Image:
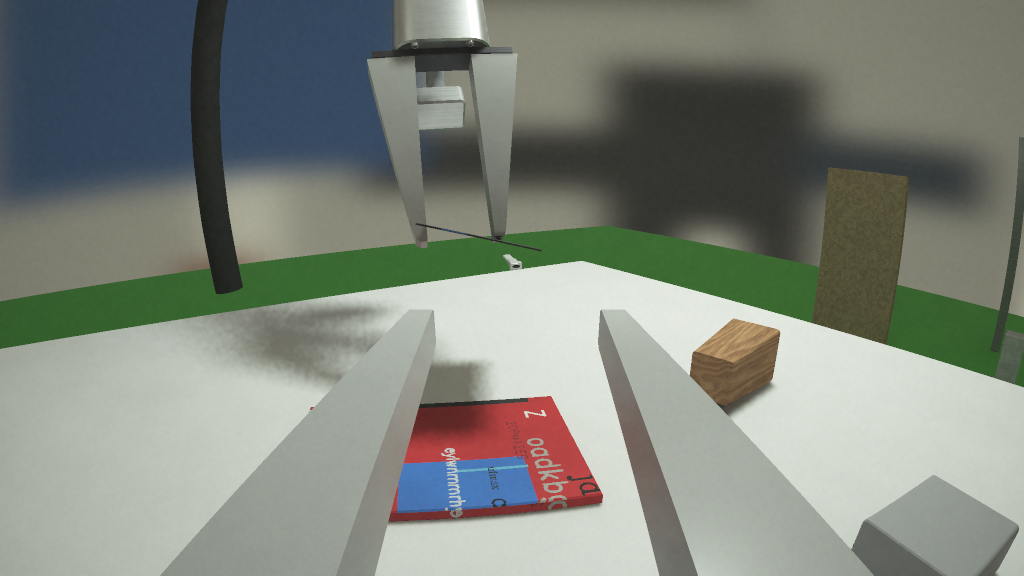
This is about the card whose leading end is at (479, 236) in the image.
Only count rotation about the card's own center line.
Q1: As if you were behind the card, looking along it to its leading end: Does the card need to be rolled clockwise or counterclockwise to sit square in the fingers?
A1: clockwise
